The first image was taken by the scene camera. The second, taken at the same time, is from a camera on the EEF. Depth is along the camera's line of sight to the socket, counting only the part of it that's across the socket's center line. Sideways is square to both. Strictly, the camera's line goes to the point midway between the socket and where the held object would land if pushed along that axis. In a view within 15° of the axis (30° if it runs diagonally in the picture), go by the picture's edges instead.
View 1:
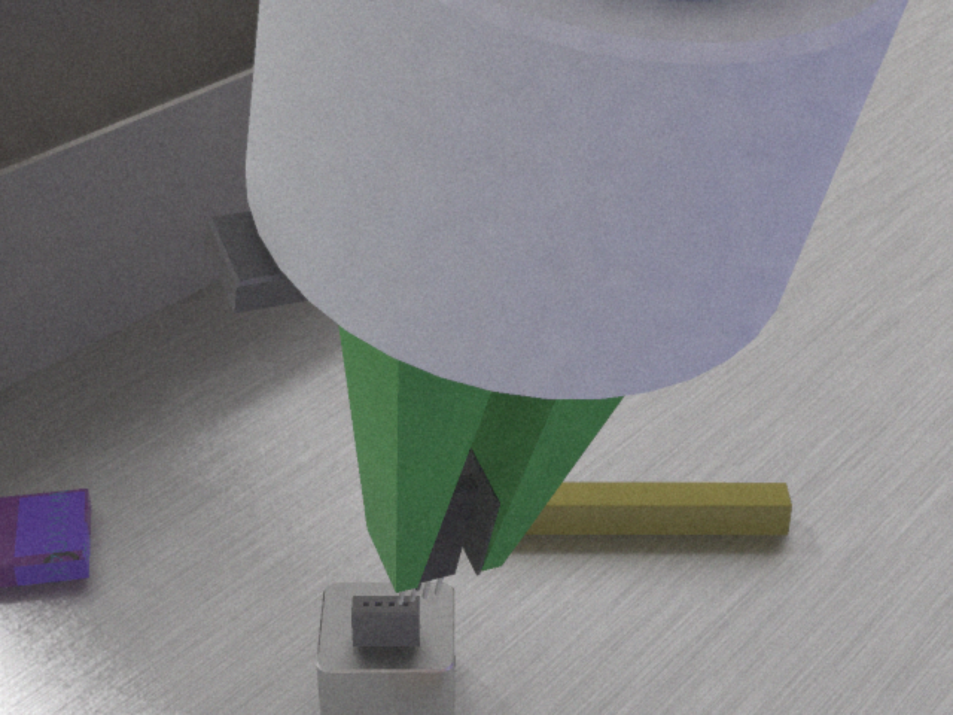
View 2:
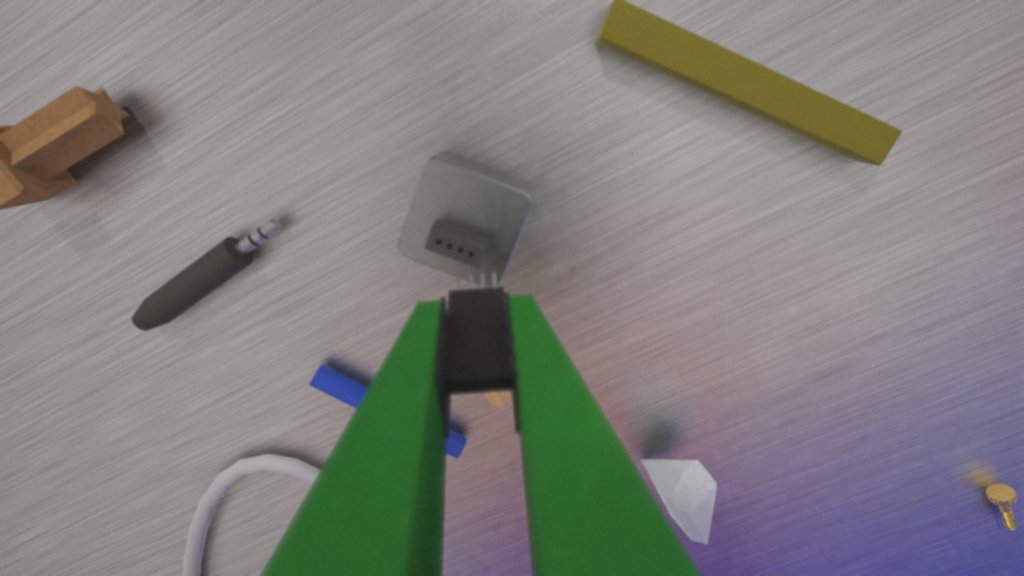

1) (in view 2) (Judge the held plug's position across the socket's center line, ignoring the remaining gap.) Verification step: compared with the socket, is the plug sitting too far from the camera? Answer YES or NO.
YES
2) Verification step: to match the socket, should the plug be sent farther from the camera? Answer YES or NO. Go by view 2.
NO
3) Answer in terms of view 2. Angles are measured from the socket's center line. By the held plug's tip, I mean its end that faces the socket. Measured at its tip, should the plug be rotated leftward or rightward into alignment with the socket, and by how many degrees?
Rightward, 9°
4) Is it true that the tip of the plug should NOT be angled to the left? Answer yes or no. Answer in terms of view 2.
yes
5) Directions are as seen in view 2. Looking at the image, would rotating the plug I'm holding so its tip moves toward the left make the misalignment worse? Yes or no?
Yes
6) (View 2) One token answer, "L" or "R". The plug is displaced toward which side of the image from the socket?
R
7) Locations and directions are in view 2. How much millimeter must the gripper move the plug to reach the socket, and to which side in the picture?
6 mm to the left
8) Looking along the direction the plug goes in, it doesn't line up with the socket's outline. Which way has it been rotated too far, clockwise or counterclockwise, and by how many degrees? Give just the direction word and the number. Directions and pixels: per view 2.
counterclockwise 24
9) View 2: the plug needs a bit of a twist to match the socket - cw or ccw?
cw
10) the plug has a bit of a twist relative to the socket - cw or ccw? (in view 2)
ccw
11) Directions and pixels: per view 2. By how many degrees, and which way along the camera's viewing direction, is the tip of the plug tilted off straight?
12° toward the camera
